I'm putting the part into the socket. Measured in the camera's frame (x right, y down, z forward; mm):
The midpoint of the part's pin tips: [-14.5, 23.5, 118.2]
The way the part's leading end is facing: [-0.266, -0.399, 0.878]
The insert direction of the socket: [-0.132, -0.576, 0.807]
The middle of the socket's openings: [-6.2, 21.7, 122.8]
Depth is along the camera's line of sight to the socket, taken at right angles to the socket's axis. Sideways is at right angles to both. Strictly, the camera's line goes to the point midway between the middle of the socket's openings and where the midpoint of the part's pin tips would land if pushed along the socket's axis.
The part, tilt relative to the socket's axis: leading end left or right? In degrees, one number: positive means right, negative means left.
-8

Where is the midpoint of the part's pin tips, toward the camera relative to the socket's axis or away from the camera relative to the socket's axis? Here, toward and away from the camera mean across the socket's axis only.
toward

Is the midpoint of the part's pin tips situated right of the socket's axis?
no

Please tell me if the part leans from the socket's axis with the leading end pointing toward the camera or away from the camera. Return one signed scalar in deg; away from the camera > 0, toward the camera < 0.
11
